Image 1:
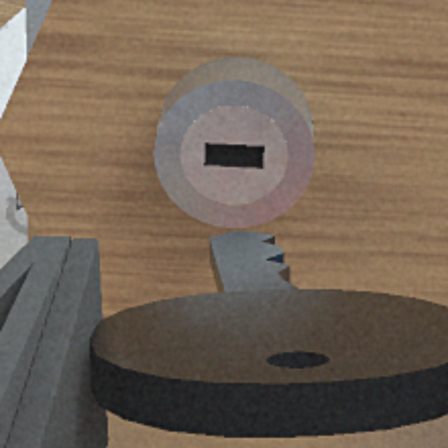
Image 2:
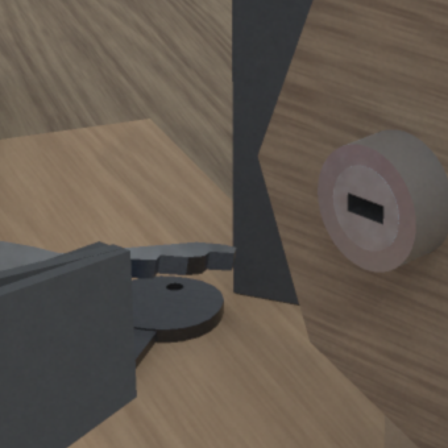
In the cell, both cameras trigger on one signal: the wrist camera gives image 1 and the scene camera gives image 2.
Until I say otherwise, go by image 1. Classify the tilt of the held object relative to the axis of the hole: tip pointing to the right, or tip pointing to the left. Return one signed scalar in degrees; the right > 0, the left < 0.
-5
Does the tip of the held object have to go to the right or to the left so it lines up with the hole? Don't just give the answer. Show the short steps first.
Tip at [240, 243], hole at [234, 155]
Gap along the axis ≈ 27.0 mm
Pushed straight in, it lands at [247, 137]
Its miss has a component of 11.7 px to the right
Scale that way ≈ 8.84 px/mm
Offset = 11.7 / 8.84 = 1.3 mm
Final answer: Left
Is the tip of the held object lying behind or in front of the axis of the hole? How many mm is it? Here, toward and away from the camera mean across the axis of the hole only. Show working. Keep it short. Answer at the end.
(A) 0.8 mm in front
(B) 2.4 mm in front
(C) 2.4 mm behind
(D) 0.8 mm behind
Image 1: tip at [240, 243], hole at [234, 155]
Image 2: tip at [229, 255], hole at [365, 208]
Let g be the gap along the axis, d the offset away from image 1's camera, and s the offset to the right in image 1
s ≈ 1.3 mm
In image 1 it looks 8.3 mm out along the axis: 0.39 g + 0.92 d - 0.01 s = 8.3
In image 2 it looks 18.1 mm out along the axis: 0.73 g + 0.38 d - 0.57 s = 18.1
Solving: g = 27.1 mm, d = -2.4 mm
Final answer: B
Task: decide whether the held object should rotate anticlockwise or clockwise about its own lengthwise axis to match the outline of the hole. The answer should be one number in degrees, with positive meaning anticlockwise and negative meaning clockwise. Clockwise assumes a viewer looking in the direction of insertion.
-3
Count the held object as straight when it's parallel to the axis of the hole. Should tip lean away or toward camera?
toward
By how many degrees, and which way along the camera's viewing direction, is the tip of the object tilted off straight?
16° away from the camera
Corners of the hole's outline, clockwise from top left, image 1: [204, 142], [264, 145], [263, 168], [204, 165]
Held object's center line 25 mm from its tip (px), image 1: [263, 299]
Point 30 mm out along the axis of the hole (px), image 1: [223, 278]
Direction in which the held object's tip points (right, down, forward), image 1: [-0.10, -0.11, 0.99]
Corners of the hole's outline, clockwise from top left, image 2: [347, 192], [384, 205], [383, 224], [347, 210]
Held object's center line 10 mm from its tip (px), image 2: [177, 259]
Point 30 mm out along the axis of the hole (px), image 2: [204, 275]
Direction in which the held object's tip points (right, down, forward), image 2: [0.57, 0.03, 0.82]
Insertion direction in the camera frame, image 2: [0.67, -0.22, 0.71]
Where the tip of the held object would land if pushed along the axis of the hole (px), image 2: [373, 195]
